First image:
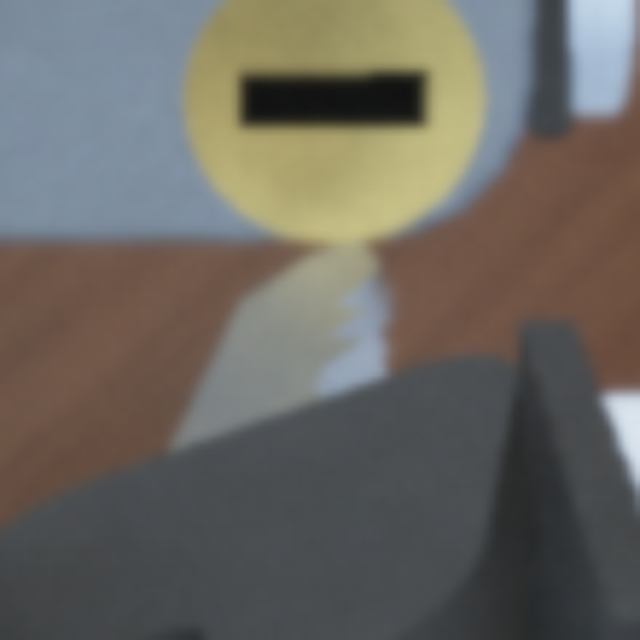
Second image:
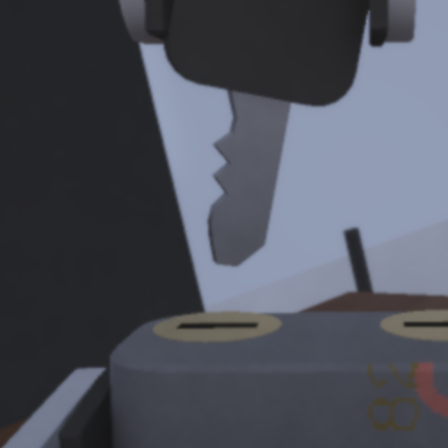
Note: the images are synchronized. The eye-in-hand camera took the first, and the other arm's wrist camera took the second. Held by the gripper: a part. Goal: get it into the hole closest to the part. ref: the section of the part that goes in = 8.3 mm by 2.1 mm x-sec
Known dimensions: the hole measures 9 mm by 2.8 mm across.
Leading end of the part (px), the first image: (343, 267)
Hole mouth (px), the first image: (334, 99)
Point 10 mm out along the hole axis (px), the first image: (345, 167)
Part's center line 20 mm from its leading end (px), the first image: (269, 454)
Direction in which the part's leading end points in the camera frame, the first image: [0.20, -0.19, 0.96]
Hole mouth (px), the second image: (218, 325)
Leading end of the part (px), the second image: (225, 263)
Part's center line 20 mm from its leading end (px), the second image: (255, 99)
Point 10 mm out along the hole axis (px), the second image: (216, 237)
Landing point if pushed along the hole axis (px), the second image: (226, 313)
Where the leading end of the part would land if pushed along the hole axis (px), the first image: (336, 222)
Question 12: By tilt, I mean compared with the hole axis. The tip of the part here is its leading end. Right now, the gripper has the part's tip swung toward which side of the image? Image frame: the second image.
Left
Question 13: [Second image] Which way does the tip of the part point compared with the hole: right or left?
Left
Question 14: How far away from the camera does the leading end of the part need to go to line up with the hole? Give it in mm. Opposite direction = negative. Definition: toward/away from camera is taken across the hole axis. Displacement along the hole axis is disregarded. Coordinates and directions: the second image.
-6.1
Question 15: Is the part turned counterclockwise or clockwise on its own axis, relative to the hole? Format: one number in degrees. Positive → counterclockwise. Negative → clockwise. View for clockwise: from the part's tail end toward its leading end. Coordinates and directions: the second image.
24
